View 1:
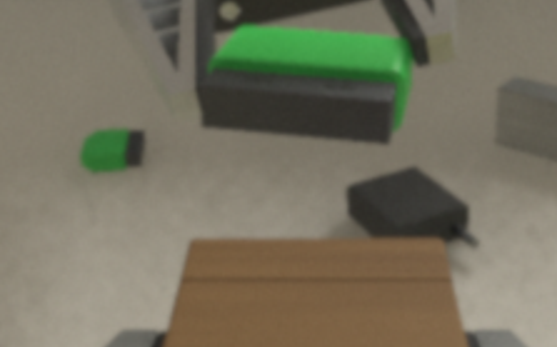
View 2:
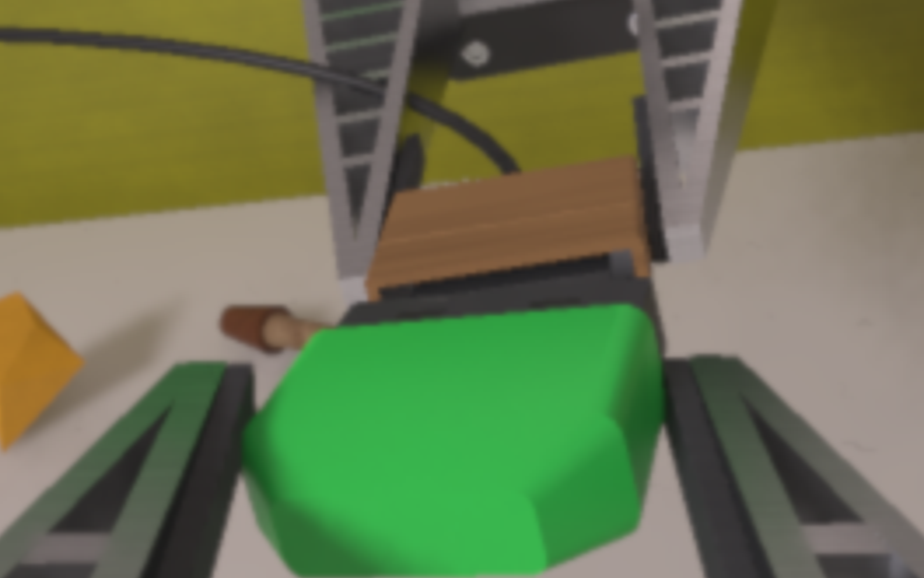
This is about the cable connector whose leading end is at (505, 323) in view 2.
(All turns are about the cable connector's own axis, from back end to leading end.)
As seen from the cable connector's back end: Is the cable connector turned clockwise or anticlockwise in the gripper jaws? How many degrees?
13° anticlockwise
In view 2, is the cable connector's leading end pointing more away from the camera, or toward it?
away
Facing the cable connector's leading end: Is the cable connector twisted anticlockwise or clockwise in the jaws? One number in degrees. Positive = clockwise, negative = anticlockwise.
13
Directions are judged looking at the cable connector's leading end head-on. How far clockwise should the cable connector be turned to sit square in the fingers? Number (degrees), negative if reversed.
-13
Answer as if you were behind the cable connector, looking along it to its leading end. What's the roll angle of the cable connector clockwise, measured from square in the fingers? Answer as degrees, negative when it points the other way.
-13
